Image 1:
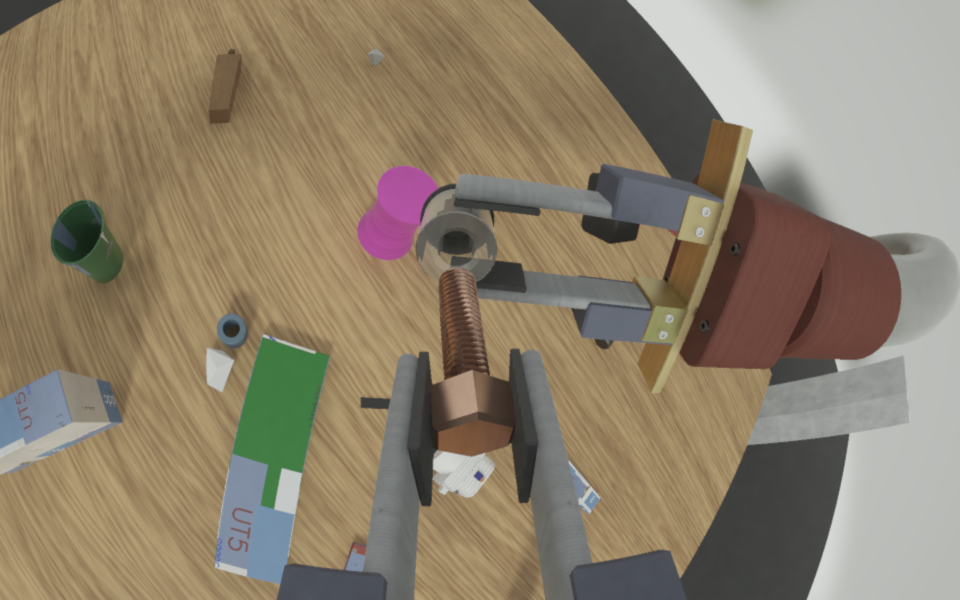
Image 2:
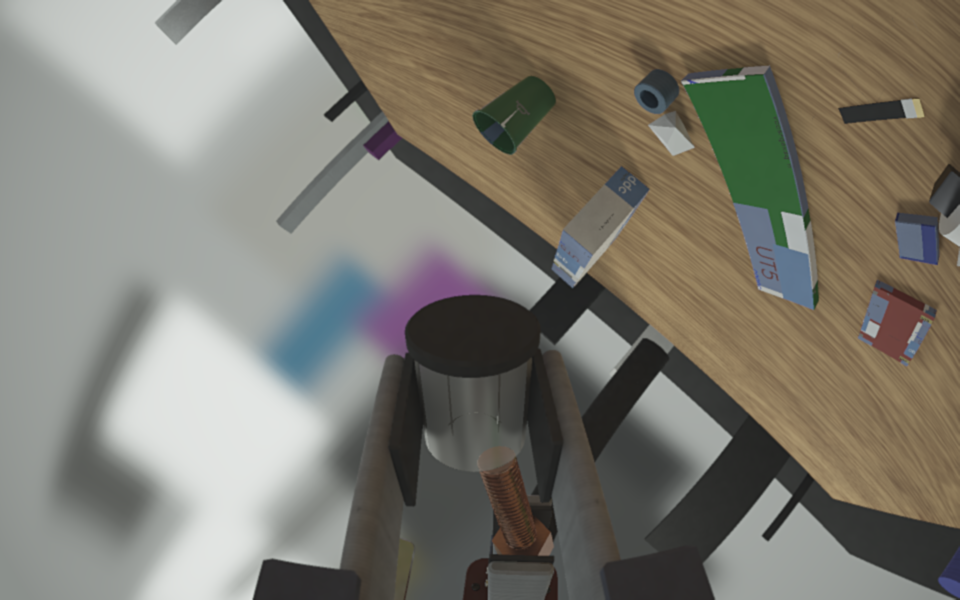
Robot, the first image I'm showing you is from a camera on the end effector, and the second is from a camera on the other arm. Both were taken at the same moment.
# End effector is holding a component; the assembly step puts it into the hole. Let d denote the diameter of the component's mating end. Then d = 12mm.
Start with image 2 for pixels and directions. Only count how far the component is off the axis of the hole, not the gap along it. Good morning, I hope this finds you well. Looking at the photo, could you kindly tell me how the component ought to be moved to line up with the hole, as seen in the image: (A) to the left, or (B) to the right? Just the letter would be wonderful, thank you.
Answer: A

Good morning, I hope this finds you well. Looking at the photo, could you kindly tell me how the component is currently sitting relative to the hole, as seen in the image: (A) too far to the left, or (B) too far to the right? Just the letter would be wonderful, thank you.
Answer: B

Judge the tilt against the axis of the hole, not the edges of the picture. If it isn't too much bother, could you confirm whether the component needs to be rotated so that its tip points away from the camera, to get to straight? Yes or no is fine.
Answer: No

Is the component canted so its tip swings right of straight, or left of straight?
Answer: Left
